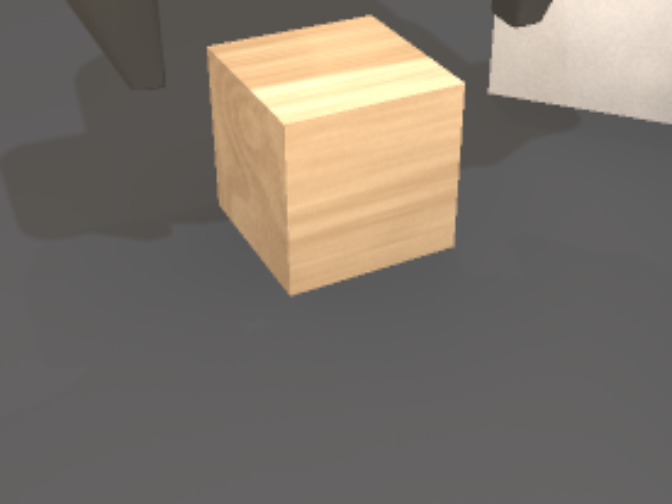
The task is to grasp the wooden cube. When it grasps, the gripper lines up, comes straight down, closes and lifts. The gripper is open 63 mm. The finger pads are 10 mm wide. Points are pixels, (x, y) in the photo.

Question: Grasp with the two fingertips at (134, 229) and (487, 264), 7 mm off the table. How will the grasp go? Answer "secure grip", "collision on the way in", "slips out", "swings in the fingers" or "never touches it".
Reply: slips out
